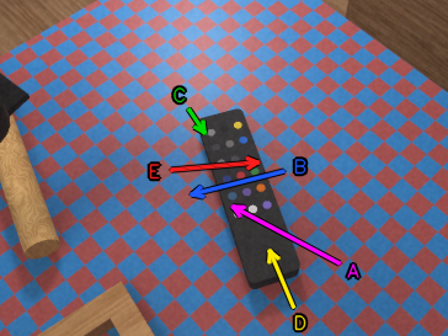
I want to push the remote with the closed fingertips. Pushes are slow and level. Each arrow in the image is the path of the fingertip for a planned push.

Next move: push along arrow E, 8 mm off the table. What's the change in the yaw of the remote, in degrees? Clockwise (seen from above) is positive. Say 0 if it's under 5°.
30
